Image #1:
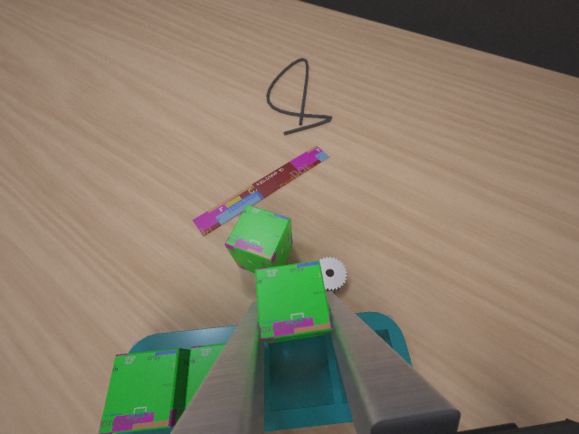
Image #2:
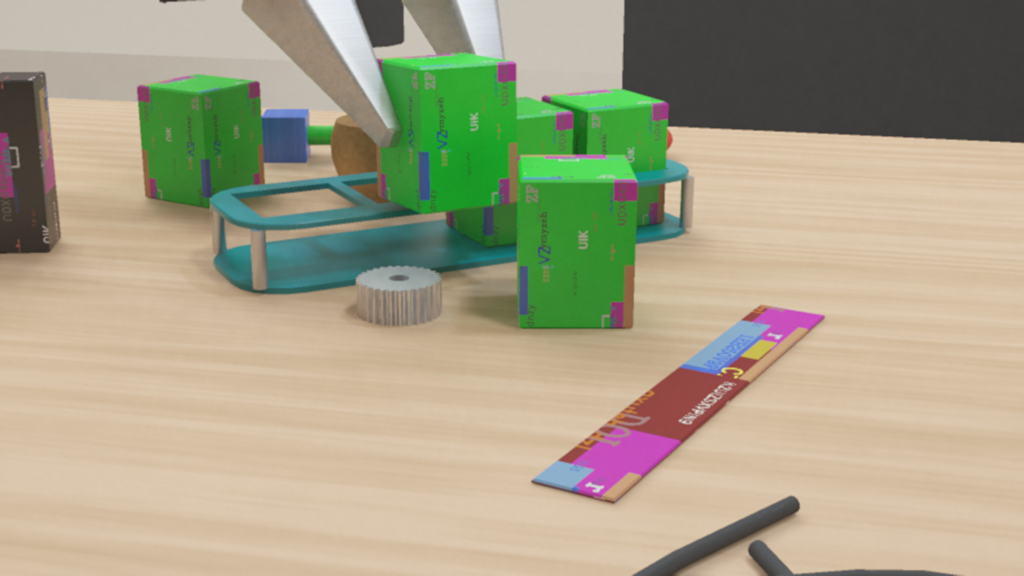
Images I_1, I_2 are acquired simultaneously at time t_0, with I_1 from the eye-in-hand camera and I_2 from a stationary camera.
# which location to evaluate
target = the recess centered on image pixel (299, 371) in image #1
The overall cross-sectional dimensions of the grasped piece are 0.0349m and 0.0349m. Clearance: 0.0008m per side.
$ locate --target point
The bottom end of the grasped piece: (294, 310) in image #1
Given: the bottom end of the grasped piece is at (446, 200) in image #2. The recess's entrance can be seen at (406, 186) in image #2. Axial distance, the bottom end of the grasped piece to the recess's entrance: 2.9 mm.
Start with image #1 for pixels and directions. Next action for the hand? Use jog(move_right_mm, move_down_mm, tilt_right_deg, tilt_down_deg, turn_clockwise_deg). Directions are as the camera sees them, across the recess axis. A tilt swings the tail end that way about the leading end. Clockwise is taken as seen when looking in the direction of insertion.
jog(3.0, 35.0, 0, -3, 2)
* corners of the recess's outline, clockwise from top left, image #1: (268, 341), (324, 335), (334, 404), (271, 411)
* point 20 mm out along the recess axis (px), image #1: (299, 371)
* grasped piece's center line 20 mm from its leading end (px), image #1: (293, 305)
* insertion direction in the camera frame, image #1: [0.03, 0.49, 0.87]
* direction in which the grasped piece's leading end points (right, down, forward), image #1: [0.03, 0.44, 0.90]
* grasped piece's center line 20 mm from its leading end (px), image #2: (445, 141)
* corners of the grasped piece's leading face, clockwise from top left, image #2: (381, 197), (467, 187), (514, 203), (424, 214)
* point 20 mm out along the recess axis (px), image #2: (405, 131)
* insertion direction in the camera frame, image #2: [0.00, 0.95, 0.30]
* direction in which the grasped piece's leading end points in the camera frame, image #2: [0.01, 0.97, 0.26]
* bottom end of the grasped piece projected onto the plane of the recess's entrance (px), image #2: (446, 208)
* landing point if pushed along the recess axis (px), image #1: (294, 311)

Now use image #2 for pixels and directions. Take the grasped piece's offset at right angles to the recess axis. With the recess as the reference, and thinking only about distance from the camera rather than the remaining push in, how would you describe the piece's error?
Closer to the camera than the target

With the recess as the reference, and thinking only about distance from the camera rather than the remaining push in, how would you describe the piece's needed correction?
Further from the camera
